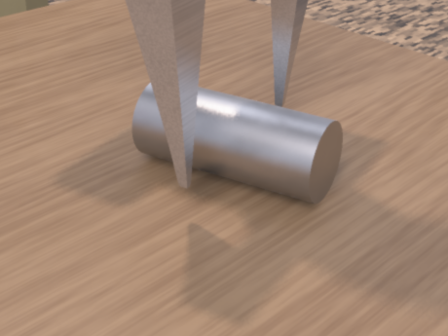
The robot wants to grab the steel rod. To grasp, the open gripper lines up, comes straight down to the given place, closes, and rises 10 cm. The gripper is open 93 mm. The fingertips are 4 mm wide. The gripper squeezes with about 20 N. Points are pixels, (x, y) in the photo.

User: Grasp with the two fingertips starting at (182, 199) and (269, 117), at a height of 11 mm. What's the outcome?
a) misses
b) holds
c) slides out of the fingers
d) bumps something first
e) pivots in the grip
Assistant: b
